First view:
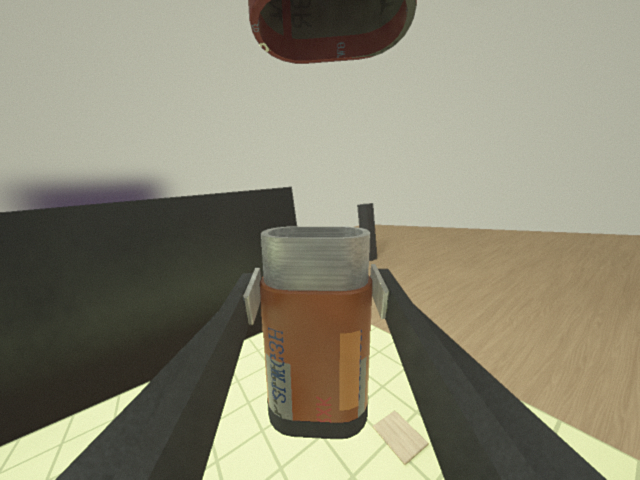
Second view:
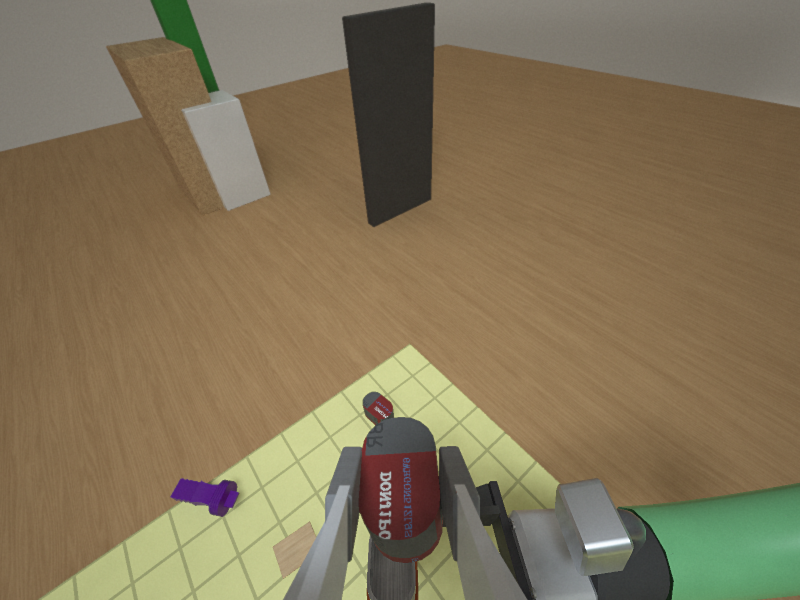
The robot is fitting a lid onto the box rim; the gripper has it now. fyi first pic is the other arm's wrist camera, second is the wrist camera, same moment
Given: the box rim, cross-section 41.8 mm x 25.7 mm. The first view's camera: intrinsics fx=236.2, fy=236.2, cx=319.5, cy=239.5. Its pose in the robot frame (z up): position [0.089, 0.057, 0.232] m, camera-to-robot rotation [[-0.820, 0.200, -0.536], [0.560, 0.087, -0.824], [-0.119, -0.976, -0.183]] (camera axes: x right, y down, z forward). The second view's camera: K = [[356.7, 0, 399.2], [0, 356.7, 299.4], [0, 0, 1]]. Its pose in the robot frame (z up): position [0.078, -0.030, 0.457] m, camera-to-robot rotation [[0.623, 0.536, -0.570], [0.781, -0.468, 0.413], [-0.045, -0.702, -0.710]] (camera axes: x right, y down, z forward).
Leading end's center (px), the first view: (331, 30)
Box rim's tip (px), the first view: (315, 231)
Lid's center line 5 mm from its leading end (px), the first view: (330, 11)
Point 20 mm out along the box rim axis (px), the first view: (314, 178)
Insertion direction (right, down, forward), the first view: [0.01, 0.98, 0.21]
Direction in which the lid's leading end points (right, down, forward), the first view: [0.04, 0.99, 0.12]
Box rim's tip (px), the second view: (391, 560)
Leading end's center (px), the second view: (406, 499)
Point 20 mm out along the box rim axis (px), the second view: (389, 548)
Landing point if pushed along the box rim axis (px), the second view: (407, 547)
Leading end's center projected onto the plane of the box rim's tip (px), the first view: (331, 236)
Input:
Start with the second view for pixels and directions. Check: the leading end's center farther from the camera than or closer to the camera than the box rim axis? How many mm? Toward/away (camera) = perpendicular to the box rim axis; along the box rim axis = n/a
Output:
Farther, 6 mm
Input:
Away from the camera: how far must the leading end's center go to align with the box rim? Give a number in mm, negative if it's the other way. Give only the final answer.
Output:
-6
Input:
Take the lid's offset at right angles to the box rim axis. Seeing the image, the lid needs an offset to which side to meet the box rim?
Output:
The left
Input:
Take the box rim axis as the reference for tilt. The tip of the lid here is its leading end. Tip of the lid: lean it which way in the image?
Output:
Left
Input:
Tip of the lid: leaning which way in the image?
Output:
Right
